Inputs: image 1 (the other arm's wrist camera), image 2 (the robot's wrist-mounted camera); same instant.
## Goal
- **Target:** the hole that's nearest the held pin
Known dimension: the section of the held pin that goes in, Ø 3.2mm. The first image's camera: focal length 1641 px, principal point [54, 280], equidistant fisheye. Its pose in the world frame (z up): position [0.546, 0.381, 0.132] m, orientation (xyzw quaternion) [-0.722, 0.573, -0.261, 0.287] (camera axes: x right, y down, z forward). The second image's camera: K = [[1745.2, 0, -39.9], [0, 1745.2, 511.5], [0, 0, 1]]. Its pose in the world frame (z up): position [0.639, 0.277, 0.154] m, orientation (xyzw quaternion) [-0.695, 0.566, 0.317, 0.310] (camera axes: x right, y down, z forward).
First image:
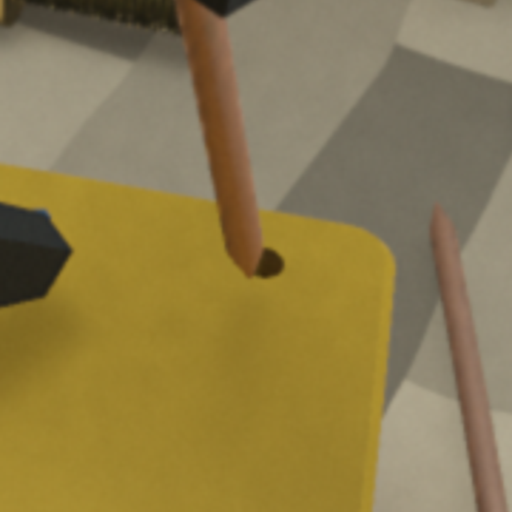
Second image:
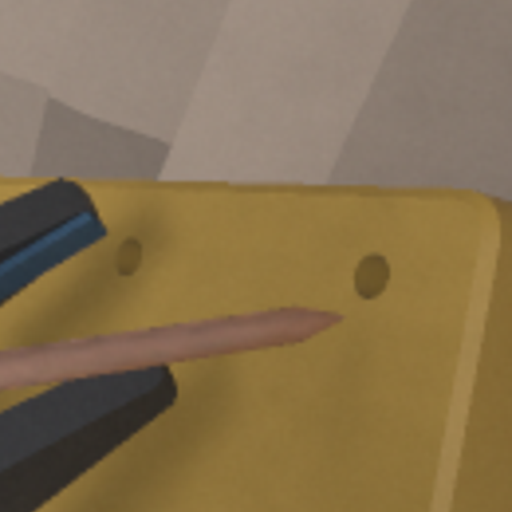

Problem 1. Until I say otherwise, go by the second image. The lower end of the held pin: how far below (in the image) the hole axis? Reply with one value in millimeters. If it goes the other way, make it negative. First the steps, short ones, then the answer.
Leading end at [342, 317], hole at [371, 276]
Gap along the axis ≈ 1.8 mm
Pushed straight in, it lands at [355, 320]
Its miss has a component of 46.4 px down in the image
Scale that way ≈ 11.61 px/mm
Offset = 46.4 / 11.61 = 4.0 mm
Answer: 4.0
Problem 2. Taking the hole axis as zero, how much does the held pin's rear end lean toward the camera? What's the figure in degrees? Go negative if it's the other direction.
-9
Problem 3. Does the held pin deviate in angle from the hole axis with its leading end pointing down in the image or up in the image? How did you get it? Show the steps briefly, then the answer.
Leading end at [342, 317]
30 mm back along its center line: [38, 364]
If it were straight, that would be at [84, 262]
The difference has a component of 112.8 px down in the image
At about 12.83 px/mm, that's 112.8 / 12.83 = 8.8 mm
Its rear end leans asin(8.8 / 30) = 17° that way, so its leading end points up in the image
Answer: Up
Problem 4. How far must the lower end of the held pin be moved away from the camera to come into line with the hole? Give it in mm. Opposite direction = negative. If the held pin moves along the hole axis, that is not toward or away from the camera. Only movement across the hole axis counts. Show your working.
The second image: leading end at [342, 317], hole at [371, 276]
The first image: leading end at [249, 276], hole at [262, 262]
Let g be the gap along the axis, d the offset away from the second image's camera, and s the offset downward in the second image
s ≈ 4.0 mm
In the second image it looks 1.4 mm out along the axis: 0.65 g + 0.76 d - 0.01 s = 1.4
In the first image it looks -0.8 mm across the axis (right is positive): -1.0 d - 0.09 s = -0.8
Solving: g = 1.7 mm, d = 0.4 mm
Answer: -0.4
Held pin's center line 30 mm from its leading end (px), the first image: [208, 51]
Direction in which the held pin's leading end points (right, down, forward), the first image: [0.19, 0.52, 0.83]
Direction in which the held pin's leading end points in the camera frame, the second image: [0.90, -0.17, 0.40]
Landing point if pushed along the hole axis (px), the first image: [247, 291]
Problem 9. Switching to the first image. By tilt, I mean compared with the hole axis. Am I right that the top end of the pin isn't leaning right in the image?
Yes
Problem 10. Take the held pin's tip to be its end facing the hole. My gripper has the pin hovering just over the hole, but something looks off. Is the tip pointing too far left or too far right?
Too far right.
